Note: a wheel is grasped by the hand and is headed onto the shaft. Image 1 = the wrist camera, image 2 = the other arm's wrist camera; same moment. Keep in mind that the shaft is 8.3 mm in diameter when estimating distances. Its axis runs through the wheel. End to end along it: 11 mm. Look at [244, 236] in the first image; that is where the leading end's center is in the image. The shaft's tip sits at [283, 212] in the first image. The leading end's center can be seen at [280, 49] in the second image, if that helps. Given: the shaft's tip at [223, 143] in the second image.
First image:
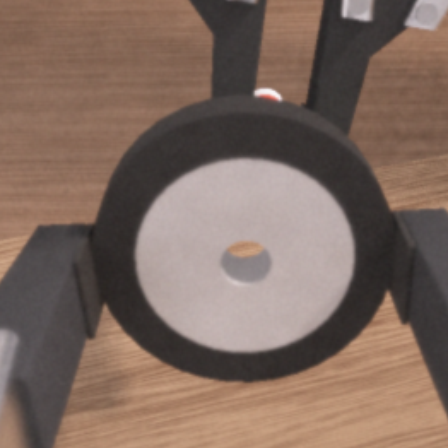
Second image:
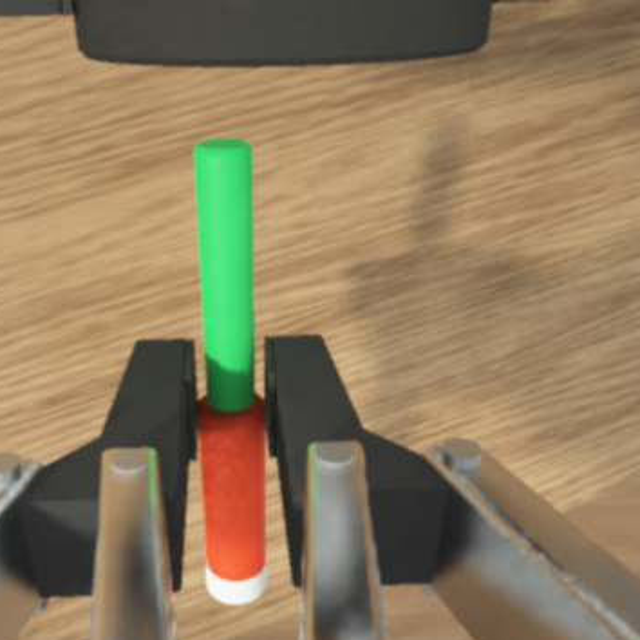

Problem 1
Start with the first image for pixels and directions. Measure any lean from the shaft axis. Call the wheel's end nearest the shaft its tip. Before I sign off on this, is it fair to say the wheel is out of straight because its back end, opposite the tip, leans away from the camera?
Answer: Yes
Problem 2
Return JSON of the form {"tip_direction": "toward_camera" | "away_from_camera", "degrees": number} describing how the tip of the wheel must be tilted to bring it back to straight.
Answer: {"tip_direction": "away_from_camera", "degrees": 2}
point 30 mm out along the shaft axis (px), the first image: [296, 281]
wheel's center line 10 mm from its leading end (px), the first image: [245, 261]
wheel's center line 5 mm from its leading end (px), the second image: [280, 5]
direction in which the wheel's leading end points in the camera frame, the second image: [0.02, 0.85, 0.52]
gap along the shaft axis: 11.5 mm
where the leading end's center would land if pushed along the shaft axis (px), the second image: [279, 140]
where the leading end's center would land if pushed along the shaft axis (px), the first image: [243, 213]
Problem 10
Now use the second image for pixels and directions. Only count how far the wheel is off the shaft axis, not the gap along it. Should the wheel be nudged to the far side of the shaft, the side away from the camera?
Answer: No
